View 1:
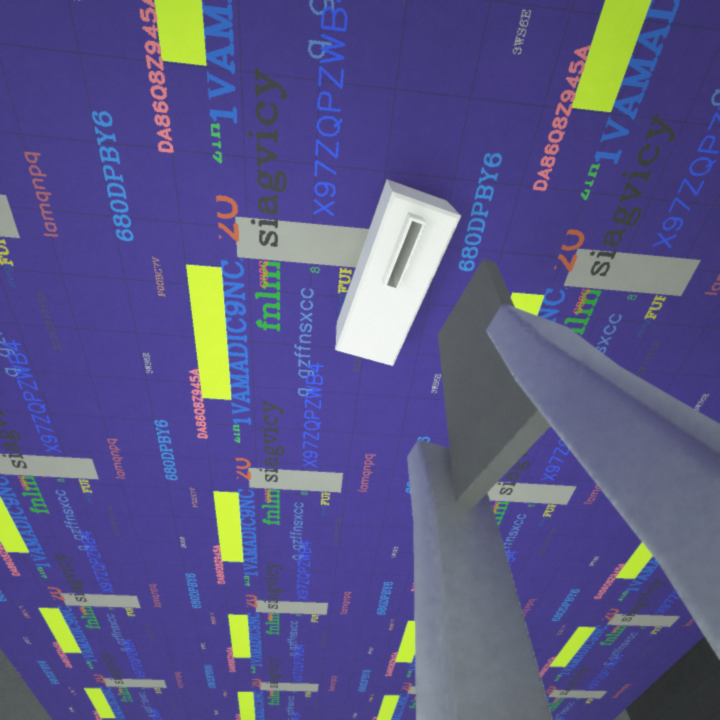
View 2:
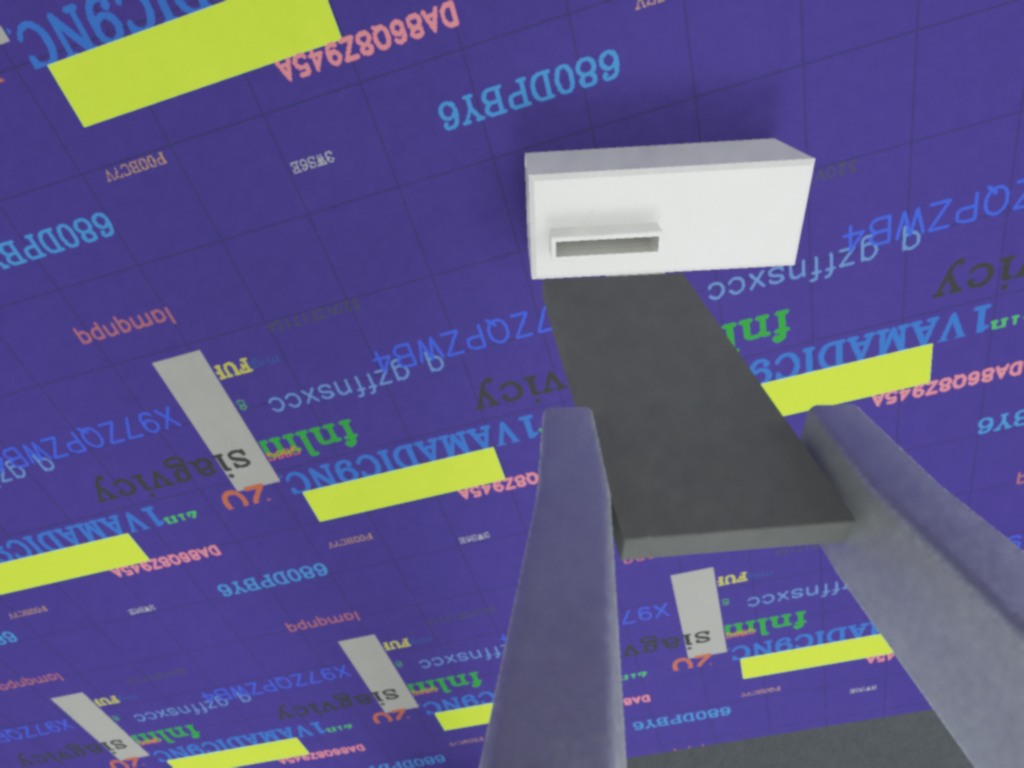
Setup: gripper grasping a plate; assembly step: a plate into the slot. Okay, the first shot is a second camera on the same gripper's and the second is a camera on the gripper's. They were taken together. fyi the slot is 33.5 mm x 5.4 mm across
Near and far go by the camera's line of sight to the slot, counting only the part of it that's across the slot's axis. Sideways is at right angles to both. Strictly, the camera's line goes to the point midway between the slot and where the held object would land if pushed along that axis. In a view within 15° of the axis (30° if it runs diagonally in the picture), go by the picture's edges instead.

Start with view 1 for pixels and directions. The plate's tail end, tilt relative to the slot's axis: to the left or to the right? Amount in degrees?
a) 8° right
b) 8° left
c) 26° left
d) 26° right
b
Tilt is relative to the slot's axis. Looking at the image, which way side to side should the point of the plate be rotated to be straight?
Left
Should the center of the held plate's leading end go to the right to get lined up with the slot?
no
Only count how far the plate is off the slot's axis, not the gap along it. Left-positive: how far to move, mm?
14.6 mm
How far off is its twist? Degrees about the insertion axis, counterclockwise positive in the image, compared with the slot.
-3
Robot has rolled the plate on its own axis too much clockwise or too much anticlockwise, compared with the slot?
clockwise
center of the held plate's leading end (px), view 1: (464, 300)
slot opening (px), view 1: (403, 256)
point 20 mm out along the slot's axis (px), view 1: (409, 270)
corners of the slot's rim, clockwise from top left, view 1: (412, 220), (422, 224), (396, 288), (386, 285)
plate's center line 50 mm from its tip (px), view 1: (485, 389)
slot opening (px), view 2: (607, 246)
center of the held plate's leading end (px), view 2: (612, 284)
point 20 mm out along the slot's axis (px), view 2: (617, 269)
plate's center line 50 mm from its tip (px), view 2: (681, 425)
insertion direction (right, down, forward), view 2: [-0.01, -0.52, 0.85]
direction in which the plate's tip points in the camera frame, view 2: [-0.10, -0.60, 0.80]
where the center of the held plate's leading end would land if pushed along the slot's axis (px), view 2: (582, 209)
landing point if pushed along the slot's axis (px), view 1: (434, 248)
